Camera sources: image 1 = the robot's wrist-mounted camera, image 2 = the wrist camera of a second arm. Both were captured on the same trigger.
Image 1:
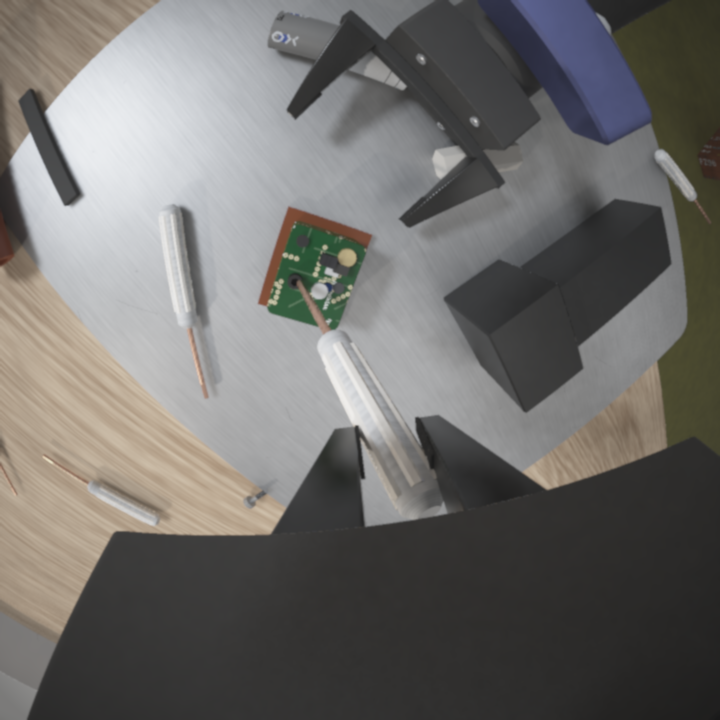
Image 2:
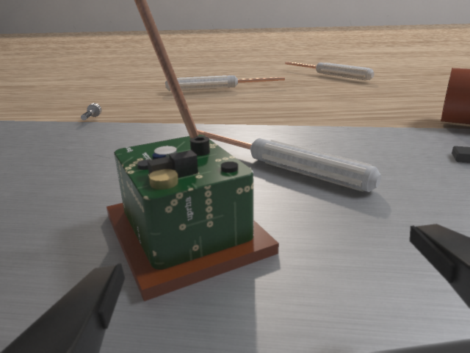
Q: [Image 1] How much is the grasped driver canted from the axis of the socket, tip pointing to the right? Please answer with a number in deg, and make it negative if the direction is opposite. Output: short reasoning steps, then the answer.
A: Tip at (299, 282)
50 mm back along its center line: (335, 347)
If it were straight, that would be at (300, 322)
The difference has a component of 34.1 px to the right
At about 3.24 px/mm, that's 34.1 / 3.24 = 10.5 mm
Its rear end leans asin(10.5 / 50) = 12° that way, so its tip points to the left
Final answer: -12
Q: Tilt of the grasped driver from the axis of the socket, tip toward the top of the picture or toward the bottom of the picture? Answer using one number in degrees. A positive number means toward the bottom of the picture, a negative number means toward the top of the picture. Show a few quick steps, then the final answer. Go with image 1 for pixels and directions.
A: Tip at (299, 282)
50 mm back along its center line: (335, 347)
If it were straight, that would be at (300, 322)
The difference has a component of 30.0 px toward the bottom of the picture
At about 3.0 px/mm, that's 30.0 / 3.0 = 10.0 mm
Its rear end leans asin(10.0 / 50) = 12° that way, so its tip points toward the top of the picture
Final answer: -12
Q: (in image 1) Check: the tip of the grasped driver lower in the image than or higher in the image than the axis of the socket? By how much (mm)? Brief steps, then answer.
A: Tip at (299, 282), socket at (295, 282)
Gap along the axis ≈ 1.6 mm
Pushed straight in, it lands at (299, 281)
Its miss has a component of 0.1 px toward the top of the picture
Scale that way ≈ 2.22 px/mm
Offset = 0.1 / 2.22 = 0.0 mm
Final answer: 0.0 mm
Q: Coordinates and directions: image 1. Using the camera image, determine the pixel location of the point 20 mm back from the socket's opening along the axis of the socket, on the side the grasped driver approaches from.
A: (294, 294)
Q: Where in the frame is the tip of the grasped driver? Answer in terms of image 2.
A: (194, 136)
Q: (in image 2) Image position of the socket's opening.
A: (199, 139)
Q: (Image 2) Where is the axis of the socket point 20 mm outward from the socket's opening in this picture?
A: (195, 79)
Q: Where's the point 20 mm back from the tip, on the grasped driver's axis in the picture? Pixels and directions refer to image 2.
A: (171, 78)
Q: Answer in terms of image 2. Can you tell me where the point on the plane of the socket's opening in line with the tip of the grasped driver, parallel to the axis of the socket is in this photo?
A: (195, 140)
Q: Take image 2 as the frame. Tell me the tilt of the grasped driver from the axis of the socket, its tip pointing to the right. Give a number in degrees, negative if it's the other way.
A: 17
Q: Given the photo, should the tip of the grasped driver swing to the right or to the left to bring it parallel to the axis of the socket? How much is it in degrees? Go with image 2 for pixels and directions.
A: left, 17°
